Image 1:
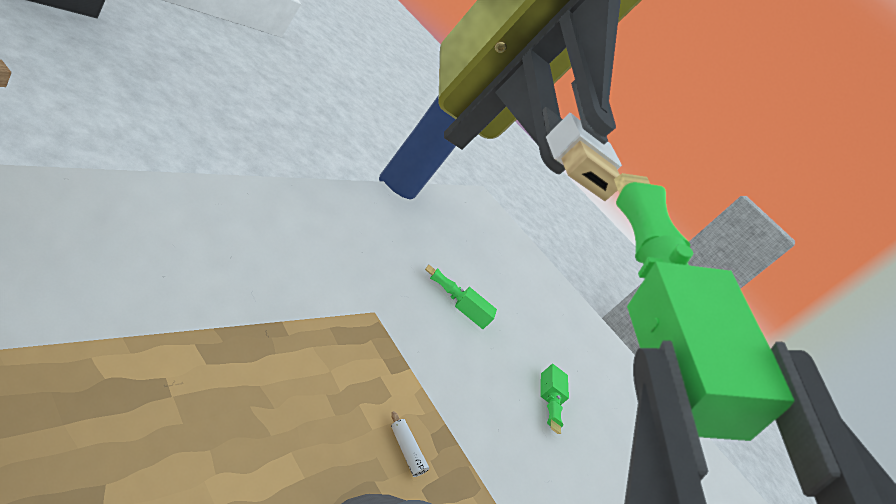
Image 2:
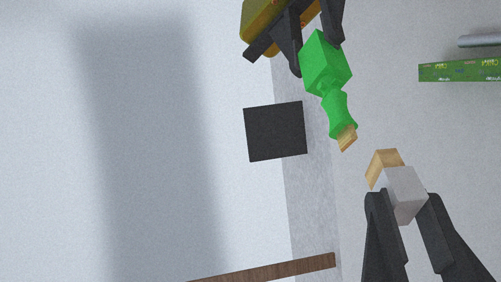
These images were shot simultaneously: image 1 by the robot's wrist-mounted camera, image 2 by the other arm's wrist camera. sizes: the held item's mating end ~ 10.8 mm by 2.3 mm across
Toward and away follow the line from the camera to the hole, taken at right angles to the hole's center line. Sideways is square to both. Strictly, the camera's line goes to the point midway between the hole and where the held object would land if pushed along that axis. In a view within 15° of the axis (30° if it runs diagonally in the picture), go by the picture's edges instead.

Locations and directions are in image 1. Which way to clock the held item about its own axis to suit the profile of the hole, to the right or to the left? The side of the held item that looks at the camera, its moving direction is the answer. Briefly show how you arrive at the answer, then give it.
Across its tip, its midline runs from (616, 175) to (648, 180)
Matched to the hole, that would run from (621, 169) to (643, 185)
So it's rolled about 27° to the left
Answer: Right
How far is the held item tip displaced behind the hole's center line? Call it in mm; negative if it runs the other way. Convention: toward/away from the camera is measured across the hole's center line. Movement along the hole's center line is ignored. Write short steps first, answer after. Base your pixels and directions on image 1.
Image 1: tip at (632, 177), hole at (596, 180)
Image 2: tip at (347, 145), hole at (379, 162)
Let g be the gap along the axis, d the offset away from image 1's camera, and s the offset to the right in image 1
s ≈ 9.5 mm
In image 1 it looks 3.7 mm out along the axis: 0.63 g + 0.78 d - 0.03 s = 3.7
In image 2 it looks 11.5 mm out along the axis: 0.85 g - 0.52 d + 0.08 s = 11.5
Solving: g = 10.5 mm, d = -3.4 mm
Answer: -3.4
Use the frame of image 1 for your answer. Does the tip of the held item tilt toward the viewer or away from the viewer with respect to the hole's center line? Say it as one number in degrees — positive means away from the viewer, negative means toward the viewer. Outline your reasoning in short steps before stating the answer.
If it were straight, the held item would be seen about 40° from end-on
It's seen about 42° from end-on
Its back end leans 42 - 40 = 2° away from the viewer, so its tip points toward the viewer
Answer: -2
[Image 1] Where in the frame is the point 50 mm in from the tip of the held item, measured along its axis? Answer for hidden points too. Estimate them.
(688, 315)
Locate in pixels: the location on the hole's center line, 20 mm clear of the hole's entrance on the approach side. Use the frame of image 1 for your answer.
(615, 220)
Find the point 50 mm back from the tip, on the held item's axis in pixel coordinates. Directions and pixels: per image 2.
(325, 74)
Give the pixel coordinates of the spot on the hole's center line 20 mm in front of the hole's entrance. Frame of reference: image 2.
(363, 127)
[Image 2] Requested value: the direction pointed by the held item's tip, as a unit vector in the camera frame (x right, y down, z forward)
[0.04, 0.74, -0.67]
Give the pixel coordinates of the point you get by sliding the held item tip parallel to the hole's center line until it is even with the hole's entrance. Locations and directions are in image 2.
(355, 164)
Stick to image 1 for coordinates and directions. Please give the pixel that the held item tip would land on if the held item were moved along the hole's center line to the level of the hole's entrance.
(622, 157)
